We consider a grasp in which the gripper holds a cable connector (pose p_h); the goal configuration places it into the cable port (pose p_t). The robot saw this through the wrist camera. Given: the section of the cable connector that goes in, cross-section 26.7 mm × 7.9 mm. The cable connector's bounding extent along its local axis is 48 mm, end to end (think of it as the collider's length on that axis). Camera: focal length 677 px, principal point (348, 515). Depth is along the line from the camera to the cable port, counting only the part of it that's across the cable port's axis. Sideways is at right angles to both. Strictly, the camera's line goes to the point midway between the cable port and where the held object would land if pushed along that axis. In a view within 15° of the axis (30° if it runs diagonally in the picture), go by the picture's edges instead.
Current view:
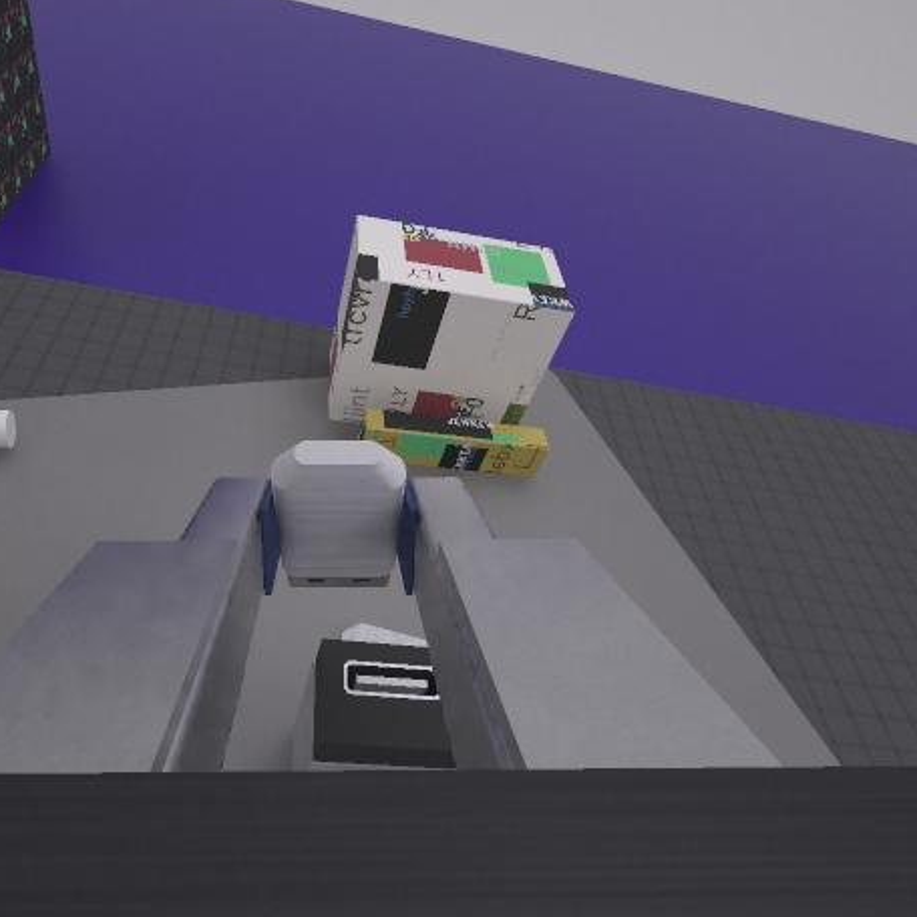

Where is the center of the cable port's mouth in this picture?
(392, 680)

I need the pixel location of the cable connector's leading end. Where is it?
(338, 574)

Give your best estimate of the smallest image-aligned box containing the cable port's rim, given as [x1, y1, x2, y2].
[347, 663, 438, 696]

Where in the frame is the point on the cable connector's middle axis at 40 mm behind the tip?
(338, 477)

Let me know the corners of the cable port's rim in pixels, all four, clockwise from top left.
(347, 663), (436, 670), (438, 696), (347, 690)

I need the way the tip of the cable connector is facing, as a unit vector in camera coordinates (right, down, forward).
[-0.01, 0.61, 0.80]

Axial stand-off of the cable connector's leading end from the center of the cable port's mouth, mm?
31.3 mm

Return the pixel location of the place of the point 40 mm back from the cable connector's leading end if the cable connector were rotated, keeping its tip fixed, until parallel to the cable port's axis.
(368, 474)

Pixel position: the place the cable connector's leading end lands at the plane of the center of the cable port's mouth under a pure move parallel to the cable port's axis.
(321, 632)

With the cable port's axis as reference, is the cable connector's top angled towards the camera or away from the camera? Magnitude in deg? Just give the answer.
towards, 5 deg

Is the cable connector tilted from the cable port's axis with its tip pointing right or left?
right

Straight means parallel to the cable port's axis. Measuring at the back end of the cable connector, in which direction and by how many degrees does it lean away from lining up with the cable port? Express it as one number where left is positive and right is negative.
+8°

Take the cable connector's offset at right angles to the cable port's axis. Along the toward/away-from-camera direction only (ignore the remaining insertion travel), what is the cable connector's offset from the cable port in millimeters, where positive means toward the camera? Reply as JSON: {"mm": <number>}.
{"mm": -5.5}

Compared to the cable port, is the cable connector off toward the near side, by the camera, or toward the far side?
Toward the far side, 5.5 mm.

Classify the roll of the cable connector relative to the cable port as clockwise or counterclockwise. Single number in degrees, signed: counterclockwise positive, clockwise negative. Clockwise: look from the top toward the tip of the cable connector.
0

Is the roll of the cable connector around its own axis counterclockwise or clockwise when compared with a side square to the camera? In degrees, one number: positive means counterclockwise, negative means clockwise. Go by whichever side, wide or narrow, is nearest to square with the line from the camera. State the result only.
0
